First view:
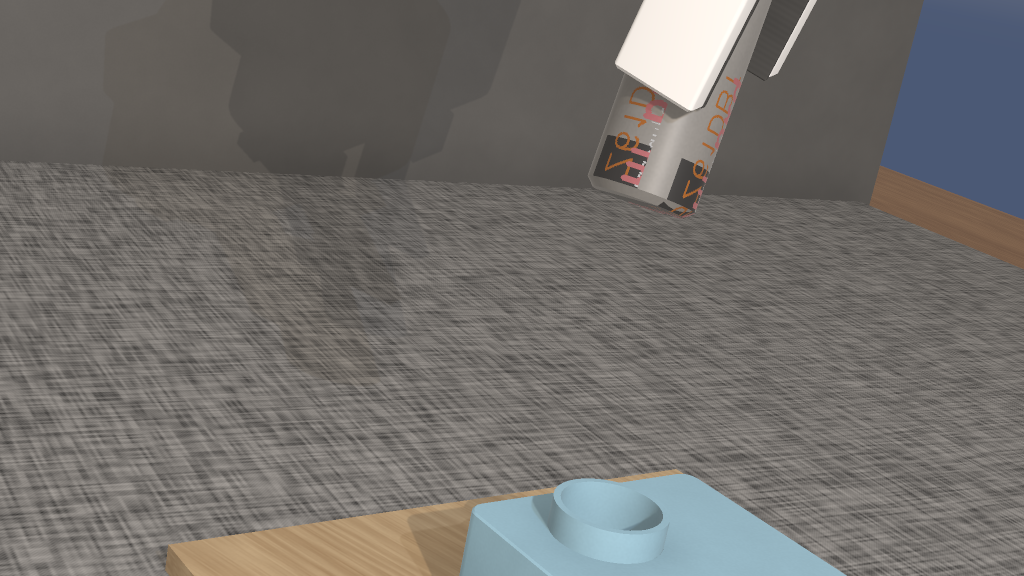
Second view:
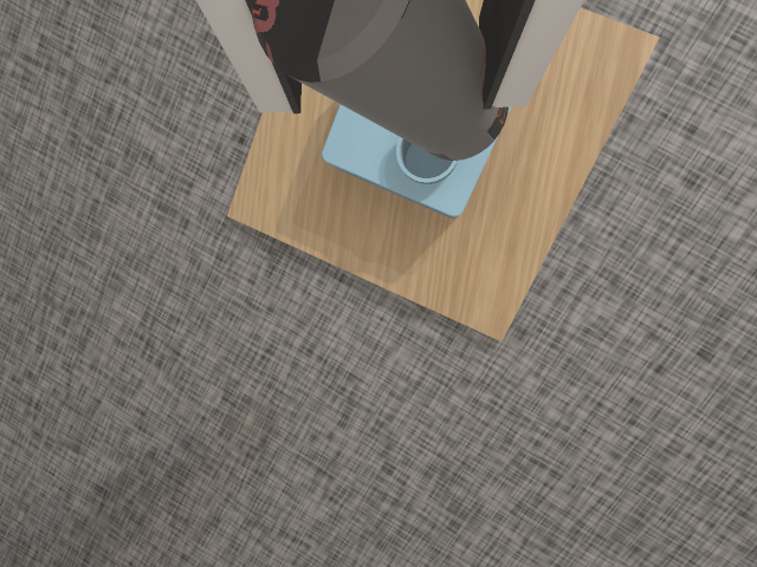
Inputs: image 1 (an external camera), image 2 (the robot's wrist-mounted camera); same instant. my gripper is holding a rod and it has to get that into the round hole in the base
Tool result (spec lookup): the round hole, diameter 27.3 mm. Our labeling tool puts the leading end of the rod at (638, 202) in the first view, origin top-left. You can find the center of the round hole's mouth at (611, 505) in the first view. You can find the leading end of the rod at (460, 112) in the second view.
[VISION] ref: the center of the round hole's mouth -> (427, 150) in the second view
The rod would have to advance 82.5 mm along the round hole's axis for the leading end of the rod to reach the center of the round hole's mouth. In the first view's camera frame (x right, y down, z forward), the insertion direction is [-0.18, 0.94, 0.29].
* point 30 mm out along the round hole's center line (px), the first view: (635, 400)
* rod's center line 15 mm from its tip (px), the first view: (659, 143)
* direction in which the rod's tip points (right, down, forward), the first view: [-0.34, 0.94, 0.02]
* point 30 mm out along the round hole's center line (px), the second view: (425, 136)
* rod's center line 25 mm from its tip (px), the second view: (431, 82)
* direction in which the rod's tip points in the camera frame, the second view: [0.45, -0.11, 0.89]
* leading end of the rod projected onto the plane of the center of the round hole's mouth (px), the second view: (452, 161)
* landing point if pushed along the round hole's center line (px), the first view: (571, 511)
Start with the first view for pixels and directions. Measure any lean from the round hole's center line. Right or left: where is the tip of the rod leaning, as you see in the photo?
left
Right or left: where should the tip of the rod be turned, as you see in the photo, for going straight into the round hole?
right
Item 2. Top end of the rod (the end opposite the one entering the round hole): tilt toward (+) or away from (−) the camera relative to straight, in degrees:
-16°
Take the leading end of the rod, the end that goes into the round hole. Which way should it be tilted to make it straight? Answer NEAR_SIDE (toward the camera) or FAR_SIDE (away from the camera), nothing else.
FAR_SIDE
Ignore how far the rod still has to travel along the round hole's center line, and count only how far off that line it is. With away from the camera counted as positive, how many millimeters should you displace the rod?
9.3 mm
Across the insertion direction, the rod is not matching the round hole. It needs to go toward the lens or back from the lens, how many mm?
Back from the lens, 9.3 mm.
